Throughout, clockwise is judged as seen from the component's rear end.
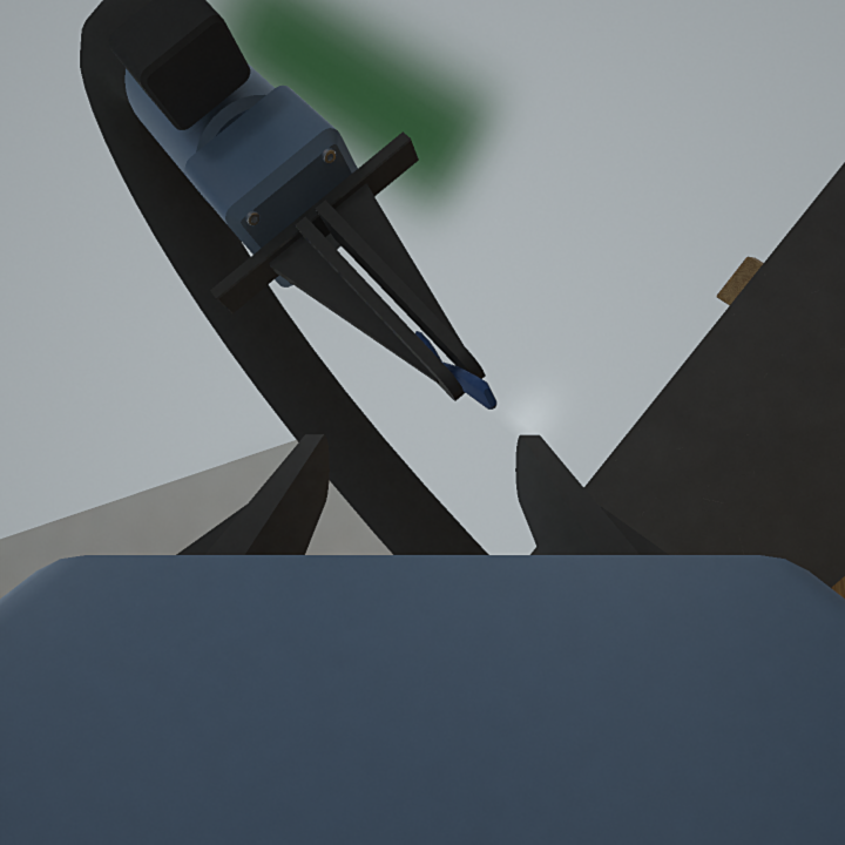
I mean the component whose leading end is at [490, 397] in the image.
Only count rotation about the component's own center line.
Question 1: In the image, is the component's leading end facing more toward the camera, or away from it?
Toward

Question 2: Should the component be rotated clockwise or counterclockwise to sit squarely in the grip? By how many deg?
12° clockwise

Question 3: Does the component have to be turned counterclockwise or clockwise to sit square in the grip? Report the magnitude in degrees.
12° clockwise
